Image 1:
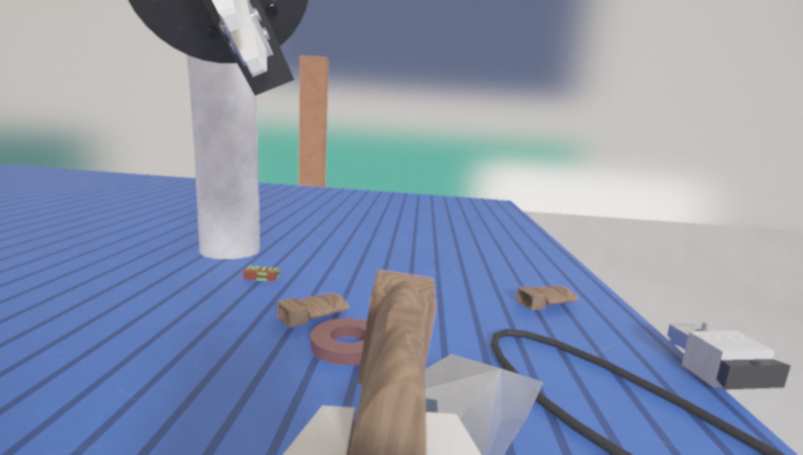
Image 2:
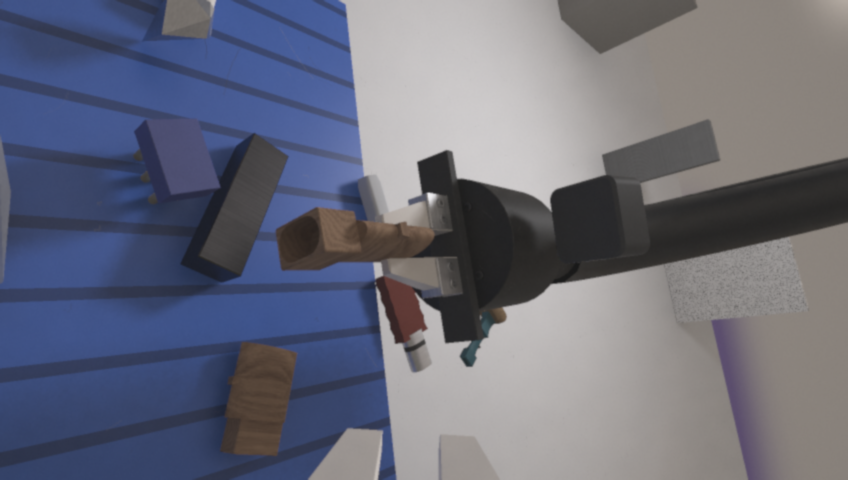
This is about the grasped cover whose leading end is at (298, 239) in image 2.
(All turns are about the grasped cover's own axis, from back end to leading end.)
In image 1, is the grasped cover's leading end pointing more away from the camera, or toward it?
Away
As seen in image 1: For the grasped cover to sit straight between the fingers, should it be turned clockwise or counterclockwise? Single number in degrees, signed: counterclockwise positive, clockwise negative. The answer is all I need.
5.2
